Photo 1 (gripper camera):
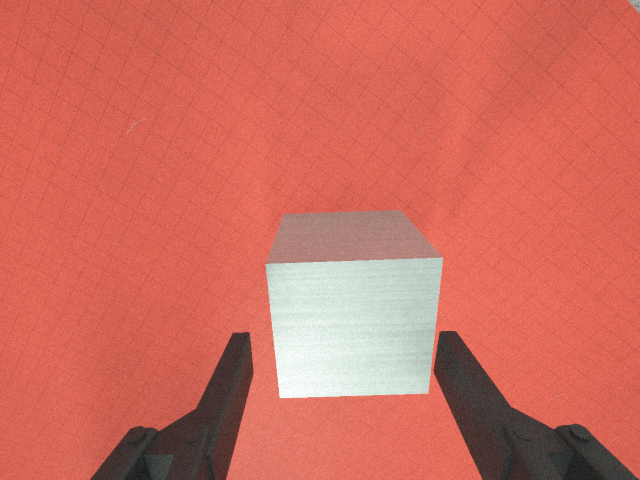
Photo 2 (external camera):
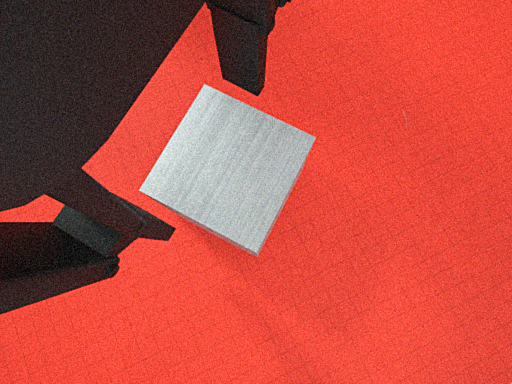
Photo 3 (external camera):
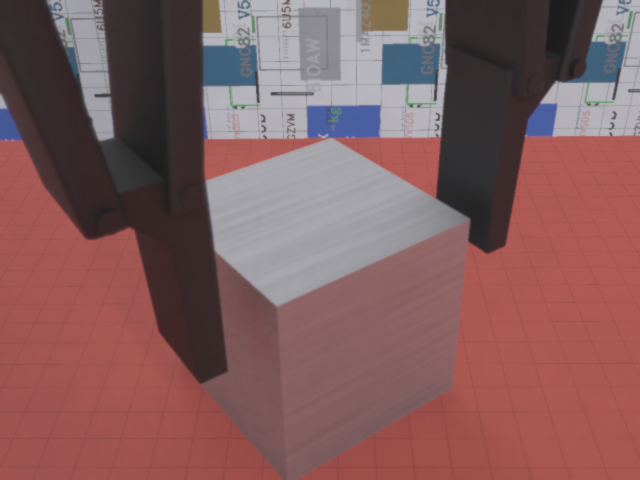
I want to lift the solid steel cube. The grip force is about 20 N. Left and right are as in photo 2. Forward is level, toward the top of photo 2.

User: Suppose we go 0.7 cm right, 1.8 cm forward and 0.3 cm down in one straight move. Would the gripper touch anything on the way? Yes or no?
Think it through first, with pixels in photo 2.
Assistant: Path of the gripper's tip: [200, 149] to [216, 117]
Height above the table: 4.5 cm to 4.2 cm
After 0.7 cm, a finger hits the solid steel cube at [149, 196].
Answer: Yes
